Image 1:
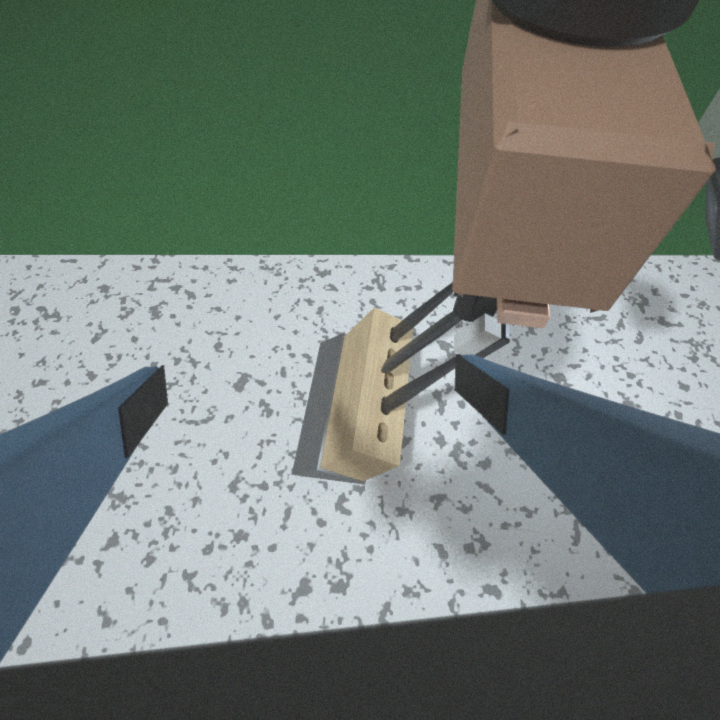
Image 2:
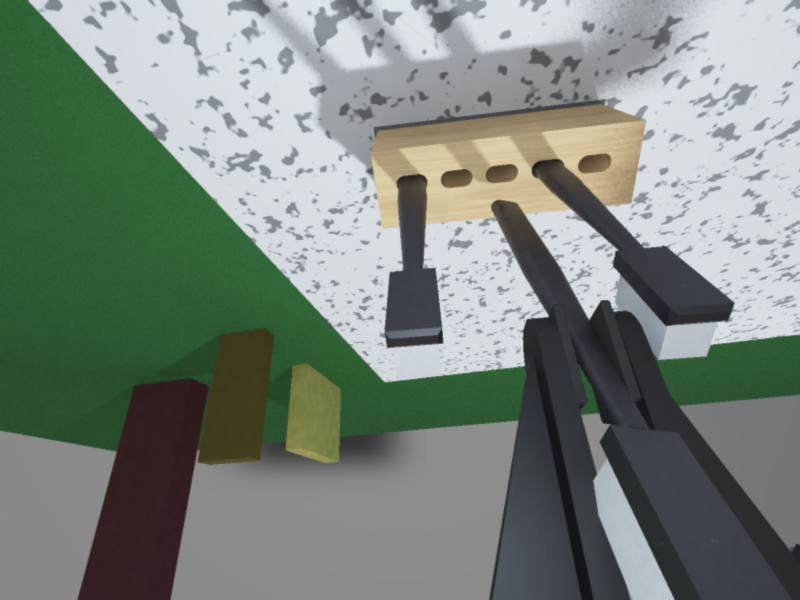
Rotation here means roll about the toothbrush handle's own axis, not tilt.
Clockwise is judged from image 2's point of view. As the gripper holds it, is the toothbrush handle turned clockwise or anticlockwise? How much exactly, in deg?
15° clockwise

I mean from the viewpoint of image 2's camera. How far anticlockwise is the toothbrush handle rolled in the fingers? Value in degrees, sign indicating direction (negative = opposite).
-15

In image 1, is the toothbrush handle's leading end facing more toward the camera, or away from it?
Away

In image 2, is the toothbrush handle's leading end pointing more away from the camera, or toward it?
Away
